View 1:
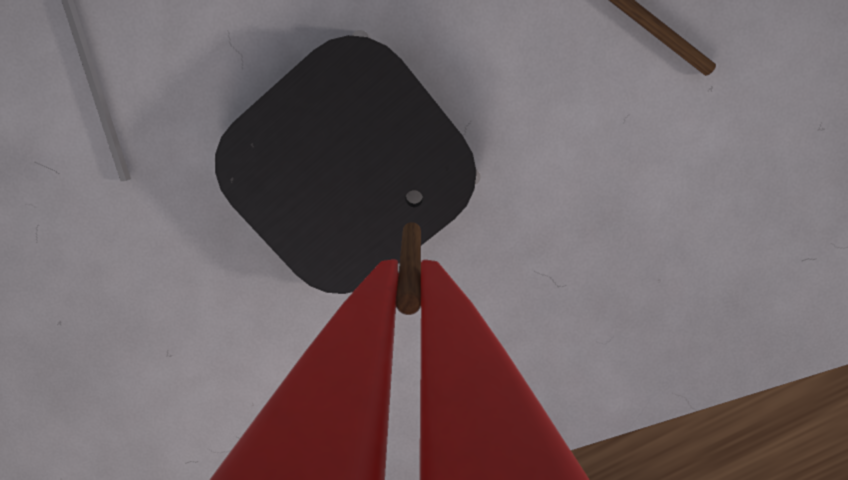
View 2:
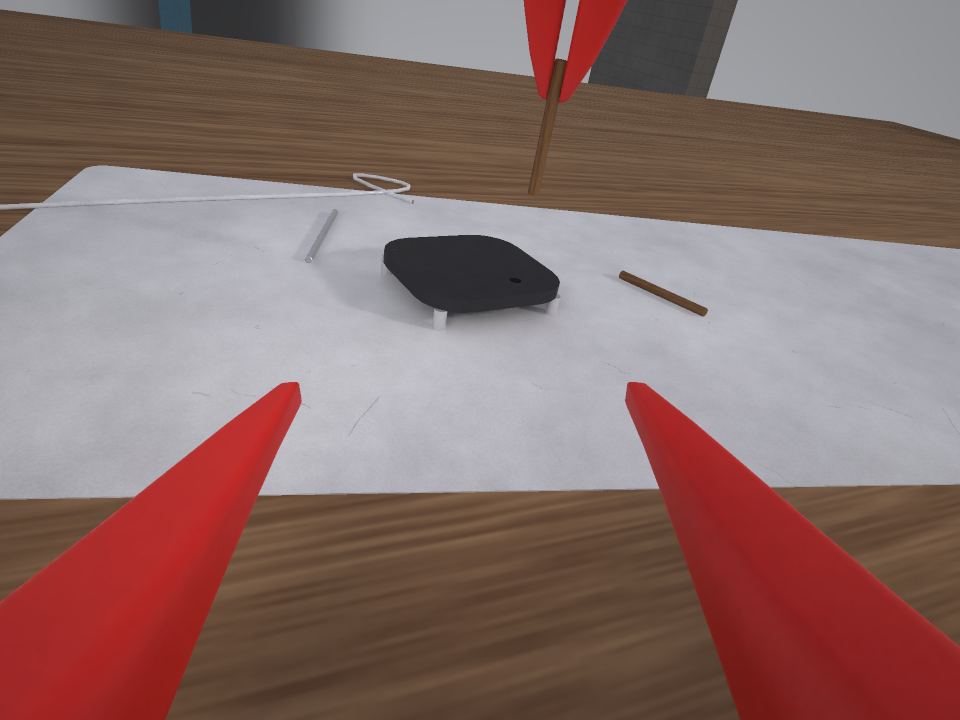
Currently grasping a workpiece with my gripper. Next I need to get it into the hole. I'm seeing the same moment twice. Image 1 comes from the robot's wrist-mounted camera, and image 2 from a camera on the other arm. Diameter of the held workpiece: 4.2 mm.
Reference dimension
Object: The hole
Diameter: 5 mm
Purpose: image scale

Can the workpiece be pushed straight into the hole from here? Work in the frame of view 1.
Yes. It's lined up and straight, so guide it straight in.
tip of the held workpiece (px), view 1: [411, 230]
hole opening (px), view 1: [414, 198]
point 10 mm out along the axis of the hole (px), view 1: [413, 206]
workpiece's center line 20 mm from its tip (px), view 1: [410, 256]
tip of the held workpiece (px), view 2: [533, 194]
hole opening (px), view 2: [515, 280]
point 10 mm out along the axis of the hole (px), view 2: [520, 257]
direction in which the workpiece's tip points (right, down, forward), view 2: [-0.16, 0.84, 0.51]
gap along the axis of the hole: 35.1 mm
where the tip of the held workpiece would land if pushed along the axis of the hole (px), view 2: [515, 280]
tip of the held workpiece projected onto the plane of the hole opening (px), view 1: [414, 198]
